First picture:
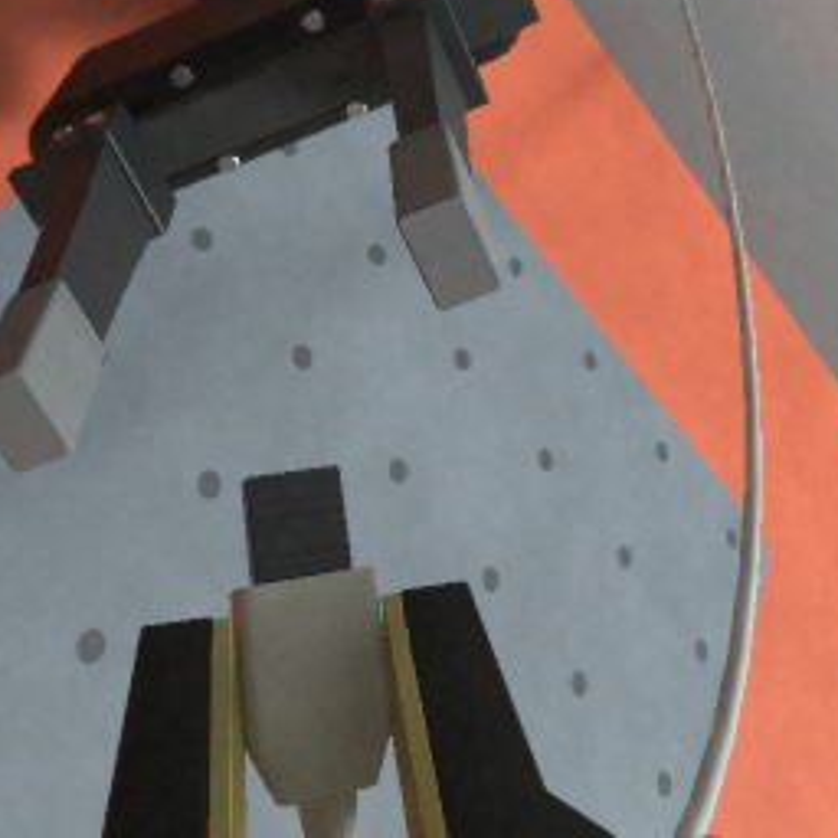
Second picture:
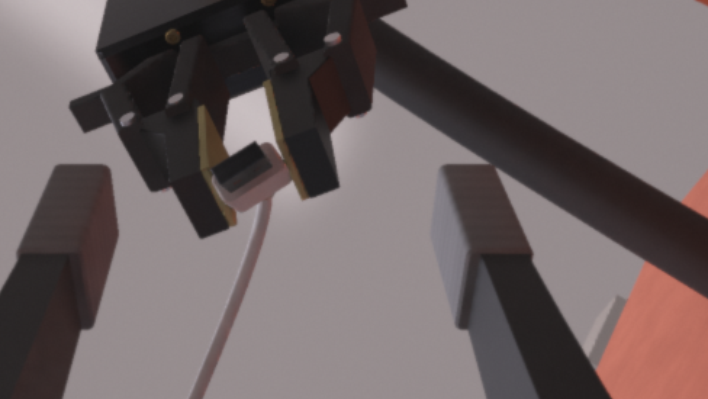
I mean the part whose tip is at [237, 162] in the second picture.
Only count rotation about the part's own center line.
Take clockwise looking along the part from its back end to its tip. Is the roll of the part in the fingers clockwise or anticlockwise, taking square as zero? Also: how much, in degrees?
clockwise, 12°
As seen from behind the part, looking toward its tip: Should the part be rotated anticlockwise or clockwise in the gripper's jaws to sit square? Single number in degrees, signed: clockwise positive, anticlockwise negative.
-12
